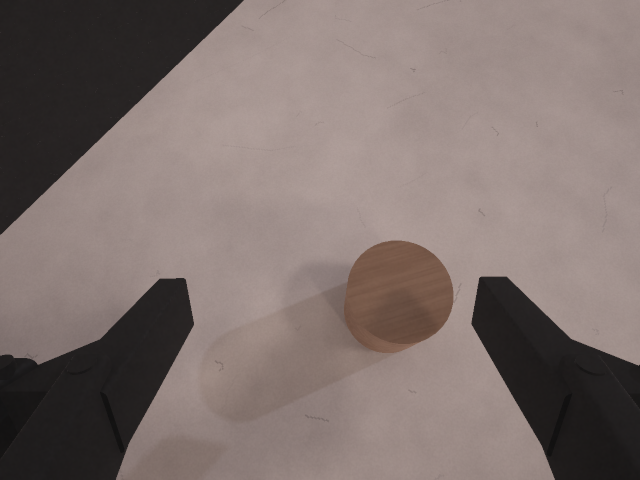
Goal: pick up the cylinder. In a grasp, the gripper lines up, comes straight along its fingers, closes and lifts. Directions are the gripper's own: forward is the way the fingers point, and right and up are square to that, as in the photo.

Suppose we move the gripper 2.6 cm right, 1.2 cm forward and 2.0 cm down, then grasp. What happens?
It slips out as the fingers close.

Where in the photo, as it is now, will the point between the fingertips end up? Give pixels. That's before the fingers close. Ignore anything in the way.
(411, 332)

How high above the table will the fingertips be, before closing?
3.5 cm
